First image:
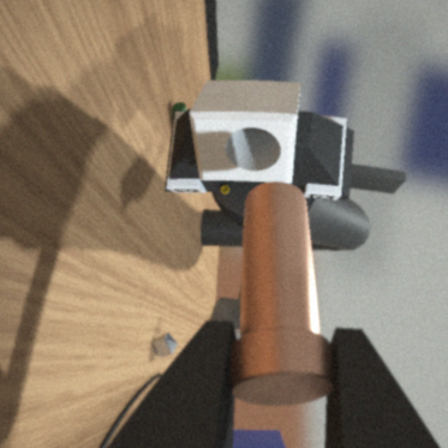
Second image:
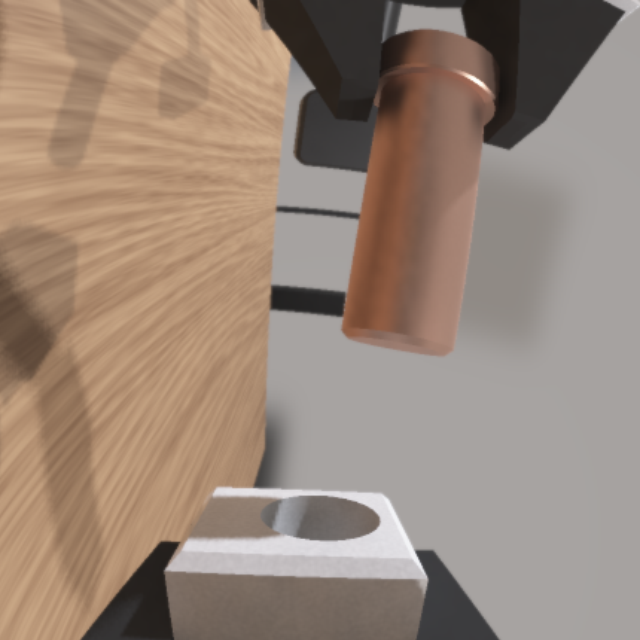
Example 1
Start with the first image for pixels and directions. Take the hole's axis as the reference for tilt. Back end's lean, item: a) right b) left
a

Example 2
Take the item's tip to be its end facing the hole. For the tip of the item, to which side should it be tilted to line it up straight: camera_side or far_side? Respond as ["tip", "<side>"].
["tip", "camera_side"]

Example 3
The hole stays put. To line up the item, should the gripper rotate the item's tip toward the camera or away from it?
Rotate the tip 4° toward the camera.

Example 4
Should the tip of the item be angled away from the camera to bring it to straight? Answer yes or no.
no

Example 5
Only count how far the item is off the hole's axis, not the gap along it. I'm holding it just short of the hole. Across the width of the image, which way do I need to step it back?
To the left.

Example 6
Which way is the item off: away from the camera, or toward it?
toward

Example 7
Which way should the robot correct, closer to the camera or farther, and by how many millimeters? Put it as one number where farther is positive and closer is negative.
+4 mm

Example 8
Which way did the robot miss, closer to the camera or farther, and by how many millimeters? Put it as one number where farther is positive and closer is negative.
-4 mm
